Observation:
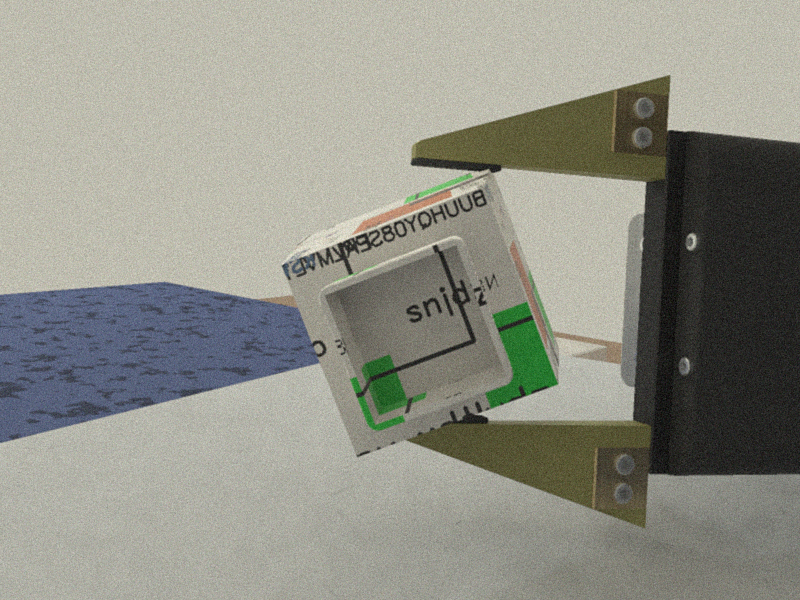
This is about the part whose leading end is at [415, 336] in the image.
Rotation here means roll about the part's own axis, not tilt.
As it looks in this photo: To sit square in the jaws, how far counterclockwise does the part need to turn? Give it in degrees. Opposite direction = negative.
-24

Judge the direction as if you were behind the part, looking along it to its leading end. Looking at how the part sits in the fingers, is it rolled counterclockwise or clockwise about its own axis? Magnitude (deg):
24 deg clockwise
